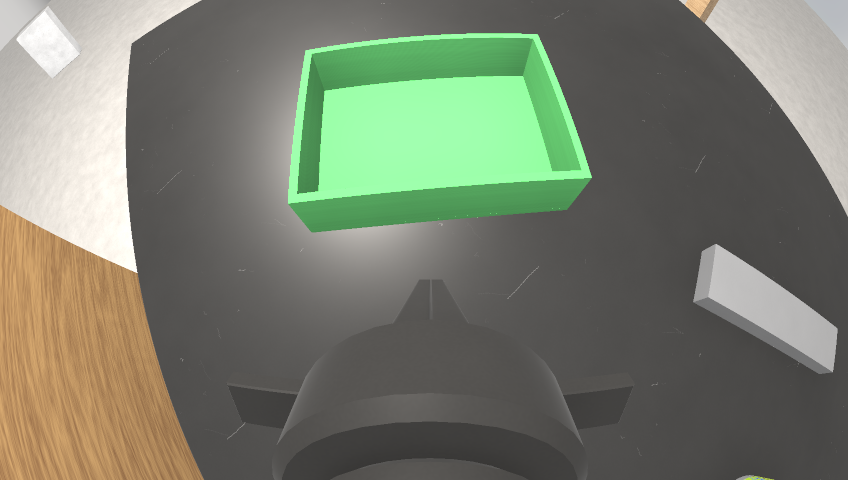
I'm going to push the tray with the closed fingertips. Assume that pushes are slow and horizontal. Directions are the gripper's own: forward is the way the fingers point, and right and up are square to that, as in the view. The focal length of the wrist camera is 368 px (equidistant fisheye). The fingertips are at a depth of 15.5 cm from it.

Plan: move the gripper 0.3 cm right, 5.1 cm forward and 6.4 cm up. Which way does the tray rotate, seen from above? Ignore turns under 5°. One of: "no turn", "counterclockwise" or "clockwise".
no turn

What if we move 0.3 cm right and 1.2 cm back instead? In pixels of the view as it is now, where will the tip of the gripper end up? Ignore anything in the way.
(437, 305)

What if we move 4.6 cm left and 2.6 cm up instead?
(319, 234)

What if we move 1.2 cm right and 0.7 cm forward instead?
(458, 283)

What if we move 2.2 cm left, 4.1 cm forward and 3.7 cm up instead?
(386, 188)
